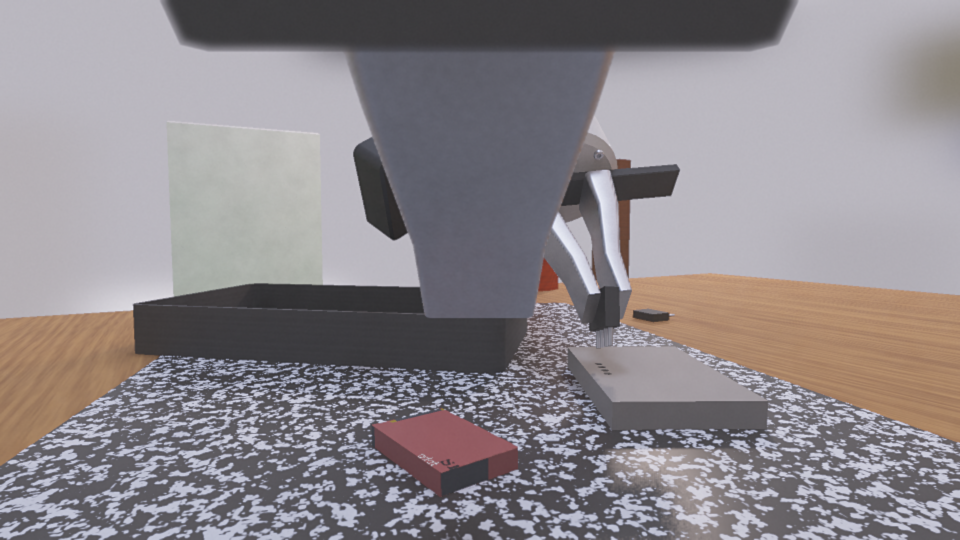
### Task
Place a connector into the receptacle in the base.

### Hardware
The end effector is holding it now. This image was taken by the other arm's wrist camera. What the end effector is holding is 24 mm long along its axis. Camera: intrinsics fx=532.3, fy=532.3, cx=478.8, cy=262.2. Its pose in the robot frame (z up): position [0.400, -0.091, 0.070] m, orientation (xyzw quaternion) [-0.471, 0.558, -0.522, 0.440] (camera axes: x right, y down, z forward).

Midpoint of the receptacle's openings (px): [603, 368]
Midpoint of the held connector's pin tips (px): [604, 347]
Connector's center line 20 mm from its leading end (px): [603, 299]
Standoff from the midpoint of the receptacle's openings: 10 mm
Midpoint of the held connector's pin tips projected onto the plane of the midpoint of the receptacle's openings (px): [603, 370]
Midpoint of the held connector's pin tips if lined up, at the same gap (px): [603, 345]

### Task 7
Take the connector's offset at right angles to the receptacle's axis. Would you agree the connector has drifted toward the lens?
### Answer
Yes

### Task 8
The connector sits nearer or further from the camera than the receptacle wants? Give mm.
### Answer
Nearer, 4 mm.

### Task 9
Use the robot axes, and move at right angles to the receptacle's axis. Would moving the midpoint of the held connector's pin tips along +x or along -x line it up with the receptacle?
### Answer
+x

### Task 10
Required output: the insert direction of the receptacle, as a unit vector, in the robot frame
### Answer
[0.00, 0.00, -1.00]

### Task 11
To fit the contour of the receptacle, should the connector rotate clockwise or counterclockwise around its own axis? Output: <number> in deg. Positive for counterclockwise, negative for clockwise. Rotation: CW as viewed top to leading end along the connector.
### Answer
-5

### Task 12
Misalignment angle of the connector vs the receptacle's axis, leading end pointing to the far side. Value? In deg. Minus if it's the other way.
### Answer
-17

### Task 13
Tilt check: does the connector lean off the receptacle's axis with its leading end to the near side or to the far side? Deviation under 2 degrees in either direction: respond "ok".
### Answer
Near side

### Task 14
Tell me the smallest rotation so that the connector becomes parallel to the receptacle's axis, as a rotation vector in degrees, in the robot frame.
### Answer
[-5, -16, 0]
